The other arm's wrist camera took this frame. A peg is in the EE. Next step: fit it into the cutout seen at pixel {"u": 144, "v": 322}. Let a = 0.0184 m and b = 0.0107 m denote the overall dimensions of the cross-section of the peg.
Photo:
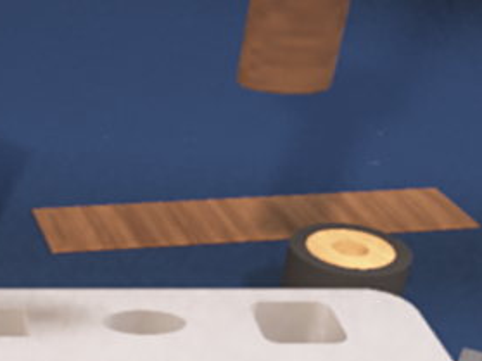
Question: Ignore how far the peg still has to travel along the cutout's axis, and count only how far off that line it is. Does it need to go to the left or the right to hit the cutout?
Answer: left

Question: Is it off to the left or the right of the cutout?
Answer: right

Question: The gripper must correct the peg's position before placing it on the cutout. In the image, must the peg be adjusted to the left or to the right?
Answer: To the left

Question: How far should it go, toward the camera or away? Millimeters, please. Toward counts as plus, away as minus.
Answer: +4.6 mm

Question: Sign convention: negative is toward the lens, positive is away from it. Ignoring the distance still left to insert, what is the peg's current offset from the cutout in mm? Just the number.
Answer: 4.6
